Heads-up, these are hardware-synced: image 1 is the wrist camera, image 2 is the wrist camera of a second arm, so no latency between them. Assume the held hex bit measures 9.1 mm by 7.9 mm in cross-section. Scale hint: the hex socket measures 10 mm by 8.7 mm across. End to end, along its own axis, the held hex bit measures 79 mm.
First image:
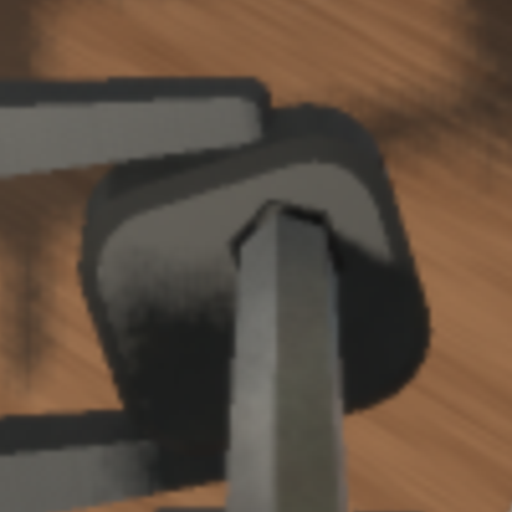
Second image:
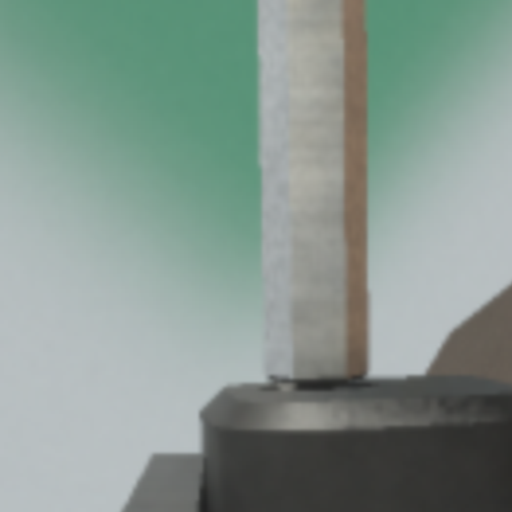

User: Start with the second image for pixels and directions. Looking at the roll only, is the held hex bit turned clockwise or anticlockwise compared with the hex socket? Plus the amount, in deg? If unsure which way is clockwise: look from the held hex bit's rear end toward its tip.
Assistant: clockwise, 5°
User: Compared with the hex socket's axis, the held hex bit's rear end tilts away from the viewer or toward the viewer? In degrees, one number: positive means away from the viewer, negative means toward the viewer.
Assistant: -2
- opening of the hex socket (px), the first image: (286, 255)
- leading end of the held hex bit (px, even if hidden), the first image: (287, 258)
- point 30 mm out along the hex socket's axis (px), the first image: (300, 356)
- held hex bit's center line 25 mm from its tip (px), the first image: (287, 347)
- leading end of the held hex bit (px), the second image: (316, 379)
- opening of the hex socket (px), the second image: (315, 386)
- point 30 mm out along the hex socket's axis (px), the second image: (304, 34)
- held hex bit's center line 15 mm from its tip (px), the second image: (314, 205)
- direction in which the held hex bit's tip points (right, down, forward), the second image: [0.02, 0.98, 0.18]
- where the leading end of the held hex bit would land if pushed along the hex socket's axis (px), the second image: (317, 386)
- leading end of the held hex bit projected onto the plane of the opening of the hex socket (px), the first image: (287, 256)
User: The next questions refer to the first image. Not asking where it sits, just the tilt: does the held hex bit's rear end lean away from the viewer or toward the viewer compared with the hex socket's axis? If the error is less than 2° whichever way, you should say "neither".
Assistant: neither
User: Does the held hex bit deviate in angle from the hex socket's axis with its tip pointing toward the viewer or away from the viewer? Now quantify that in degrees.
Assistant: toward, 1°
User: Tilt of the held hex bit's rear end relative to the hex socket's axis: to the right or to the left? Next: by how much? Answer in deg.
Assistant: left, 2°
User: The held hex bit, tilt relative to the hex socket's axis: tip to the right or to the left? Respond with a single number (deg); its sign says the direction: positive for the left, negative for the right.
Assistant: -2
